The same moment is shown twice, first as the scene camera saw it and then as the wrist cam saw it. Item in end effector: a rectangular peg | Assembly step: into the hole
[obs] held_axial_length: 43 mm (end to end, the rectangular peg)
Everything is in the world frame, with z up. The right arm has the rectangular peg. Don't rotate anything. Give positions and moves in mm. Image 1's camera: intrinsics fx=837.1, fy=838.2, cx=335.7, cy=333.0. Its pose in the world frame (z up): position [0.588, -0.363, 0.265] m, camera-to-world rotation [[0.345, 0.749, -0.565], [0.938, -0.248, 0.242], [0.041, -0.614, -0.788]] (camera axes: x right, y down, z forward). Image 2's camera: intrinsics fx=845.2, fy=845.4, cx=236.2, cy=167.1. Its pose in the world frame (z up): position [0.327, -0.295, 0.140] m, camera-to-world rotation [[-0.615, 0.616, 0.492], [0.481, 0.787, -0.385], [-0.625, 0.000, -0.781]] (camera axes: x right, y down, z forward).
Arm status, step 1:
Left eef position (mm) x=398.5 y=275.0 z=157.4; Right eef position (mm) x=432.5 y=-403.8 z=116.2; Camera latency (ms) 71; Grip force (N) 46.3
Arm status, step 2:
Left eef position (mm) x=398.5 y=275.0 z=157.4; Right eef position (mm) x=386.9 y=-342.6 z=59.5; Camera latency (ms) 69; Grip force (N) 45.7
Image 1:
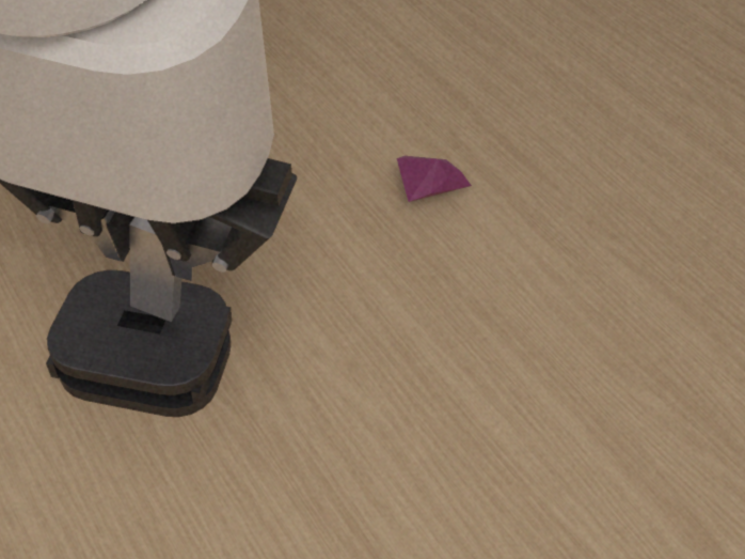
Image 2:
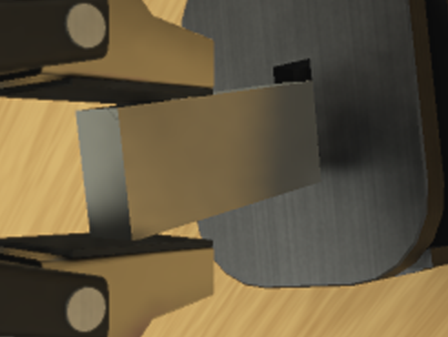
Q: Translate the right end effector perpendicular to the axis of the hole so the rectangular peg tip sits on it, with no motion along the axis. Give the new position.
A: x=387.8 y=-348.5 z=59.5
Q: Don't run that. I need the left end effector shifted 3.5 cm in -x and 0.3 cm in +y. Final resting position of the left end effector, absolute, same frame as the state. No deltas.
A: x=363.5 y=278.0 z=157.4
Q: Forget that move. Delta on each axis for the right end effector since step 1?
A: x=-45.6 y=61.2 z=-56.7
